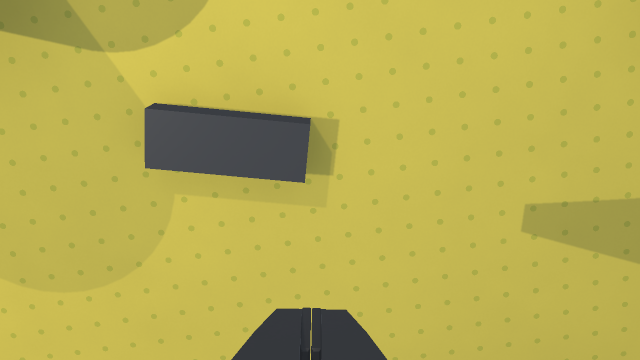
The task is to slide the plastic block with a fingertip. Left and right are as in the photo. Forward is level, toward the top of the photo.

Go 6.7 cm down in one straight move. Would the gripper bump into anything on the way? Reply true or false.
false
